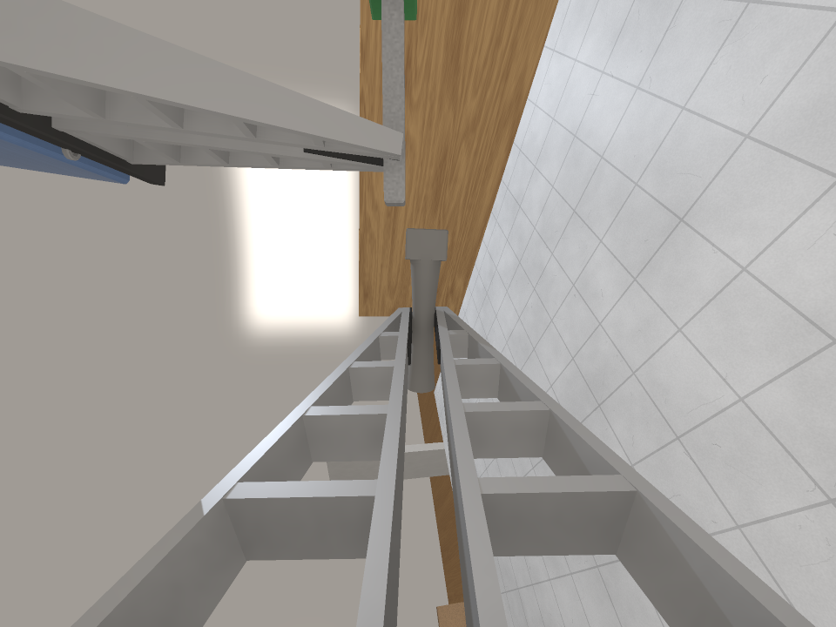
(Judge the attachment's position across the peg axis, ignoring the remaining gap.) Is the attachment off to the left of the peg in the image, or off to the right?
It's off to the right.

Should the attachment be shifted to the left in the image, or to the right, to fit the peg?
It should be shifted to the left.

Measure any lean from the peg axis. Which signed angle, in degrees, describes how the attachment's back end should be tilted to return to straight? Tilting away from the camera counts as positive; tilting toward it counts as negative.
-2°

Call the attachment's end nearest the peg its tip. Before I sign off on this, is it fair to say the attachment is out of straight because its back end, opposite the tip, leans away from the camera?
Yes

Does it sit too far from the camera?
Yes.

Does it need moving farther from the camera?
No.

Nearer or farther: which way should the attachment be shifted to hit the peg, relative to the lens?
Nearer

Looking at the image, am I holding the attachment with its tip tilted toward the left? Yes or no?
No
